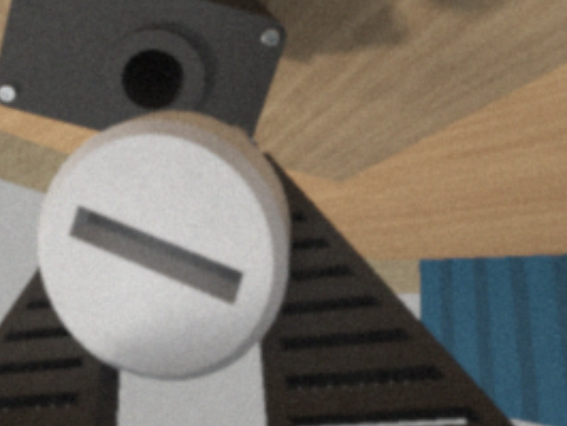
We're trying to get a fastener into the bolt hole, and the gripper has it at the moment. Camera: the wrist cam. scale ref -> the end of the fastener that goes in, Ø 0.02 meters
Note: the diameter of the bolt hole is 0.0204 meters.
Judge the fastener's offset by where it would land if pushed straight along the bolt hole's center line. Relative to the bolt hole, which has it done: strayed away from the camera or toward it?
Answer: away

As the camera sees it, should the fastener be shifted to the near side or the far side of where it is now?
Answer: the near side

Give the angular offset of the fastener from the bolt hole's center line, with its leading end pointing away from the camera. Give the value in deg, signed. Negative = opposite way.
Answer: 17

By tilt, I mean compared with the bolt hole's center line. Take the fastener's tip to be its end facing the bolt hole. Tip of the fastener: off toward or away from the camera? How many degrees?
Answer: Away, 17°

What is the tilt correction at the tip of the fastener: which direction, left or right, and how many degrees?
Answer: Left, 12°

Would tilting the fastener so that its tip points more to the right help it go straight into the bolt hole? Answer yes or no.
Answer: no
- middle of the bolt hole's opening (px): (153, 79)
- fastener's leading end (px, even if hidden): (226, 157)
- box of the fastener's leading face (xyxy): [194, 125, 258, 190]
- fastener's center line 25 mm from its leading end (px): (212, 176)
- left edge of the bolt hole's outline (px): (121, 82)
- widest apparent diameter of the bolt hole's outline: 64 px
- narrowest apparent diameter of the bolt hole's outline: 60 px
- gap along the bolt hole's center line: 27 mm
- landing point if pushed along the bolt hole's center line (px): (218, 121)
